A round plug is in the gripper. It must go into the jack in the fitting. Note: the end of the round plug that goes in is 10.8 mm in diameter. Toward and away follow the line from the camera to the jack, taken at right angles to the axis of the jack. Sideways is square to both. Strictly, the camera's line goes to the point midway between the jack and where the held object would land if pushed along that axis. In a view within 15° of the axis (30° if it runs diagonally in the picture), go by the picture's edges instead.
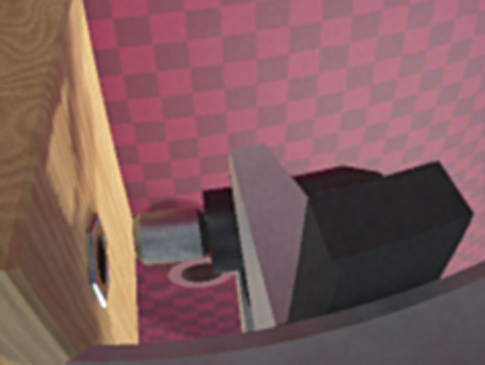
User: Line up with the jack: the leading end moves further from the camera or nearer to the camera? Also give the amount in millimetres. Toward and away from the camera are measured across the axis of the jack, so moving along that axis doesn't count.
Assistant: Can't tell exactly from this view: somewhere between 0 mm and 10 mm further. I'd look again from closer, or from another side.
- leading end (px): (134, 239)
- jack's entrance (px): (101, 259)
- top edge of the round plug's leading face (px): (133, 221)
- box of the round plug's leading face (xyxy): [132, 221, 137, 257]
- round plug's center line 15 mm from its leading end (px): (212, 231)
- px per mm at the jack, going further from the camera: 0.9
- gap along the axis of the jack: 8 mm
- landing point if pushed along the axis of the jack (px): (94, 241)
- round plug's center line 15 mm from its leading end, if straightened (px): (212, 231)
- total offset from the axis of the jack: 8 mm
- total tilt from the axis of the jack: 0°
